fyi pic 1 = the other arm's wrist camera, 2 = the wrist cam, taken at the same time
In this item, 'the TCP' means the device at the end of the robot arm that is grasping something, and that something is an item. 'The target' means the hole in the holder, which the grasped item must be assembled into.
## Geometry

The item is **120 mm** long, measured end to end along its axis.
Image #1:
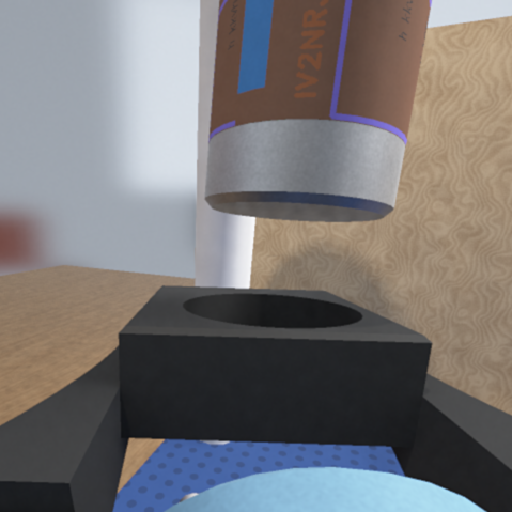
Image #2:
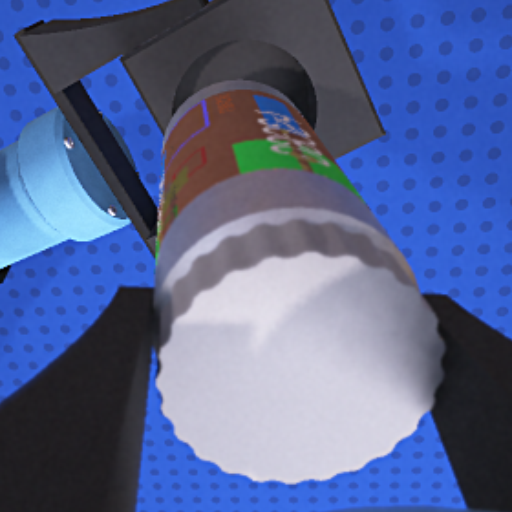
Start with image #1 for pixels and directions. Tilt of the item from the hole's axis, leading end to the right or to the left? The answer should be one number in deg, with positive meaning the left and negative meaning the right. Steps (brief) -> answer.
Leading end at (293, 213)
30 mm back along its center line: (307, 95)
If it were straight, that would be at (302, 94)
The difference has a component of 5.3 px to the right
At about 3.94 px/mm, that's 5.3 / 3.94 = 1.3 mm
Its tail end leans asin(1.3 / 30) = 2° that way, so its leading end points to the left
=> 2
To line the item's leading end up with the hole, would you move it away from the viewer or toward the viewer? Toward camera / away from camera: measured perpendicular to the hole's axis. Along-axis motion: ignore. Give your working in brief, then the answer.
Image #1: leading end at (293, 213), hole at (268, 307)
Image #2: leading end at (235, 152), hole at (244, 115)
Let g be the gap along the axis, d the offset away from image #1's camera, and s the offset to the right in image #1
s ≈ 4.9 mm
In image #1 it looks 26.5 mm out along the axis: 0.98 g + 0.18 d = 26.5
In image #2 it looks -6.2 mm across the axis (right is positive): 1.0 d + 0.01 s = -6.2
Solving: g = 28.2 mm, d = -6.2 mm
=> away
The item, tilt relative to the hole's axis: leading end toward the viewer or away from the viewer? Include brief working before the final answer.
Leading end at (293, 213)
30 mm back along its center line: (307, 95)
If it were straight, that would be at (302, 94)
The difference has a component of 1.4 px away from the viewer
At about 1.48 px/mm, that's 1.4 / 1.48 = 0.9 mm
Its tail end leans asin(0.9 / 30) = 2° that way, so its leading end points toward the viewer
=> toward
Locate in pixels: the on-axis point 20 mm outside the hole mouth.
(273, 242)
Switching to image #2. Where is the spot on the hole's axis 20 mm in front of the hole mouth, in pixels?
(247, 128)
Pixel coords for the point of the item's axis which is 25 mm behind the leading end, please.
(242, 178)
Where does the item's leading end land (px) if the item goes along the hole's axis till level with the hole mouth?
(231, 132)
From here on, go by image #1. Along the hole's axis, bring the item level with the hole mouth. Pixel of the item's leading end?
(284, 311)
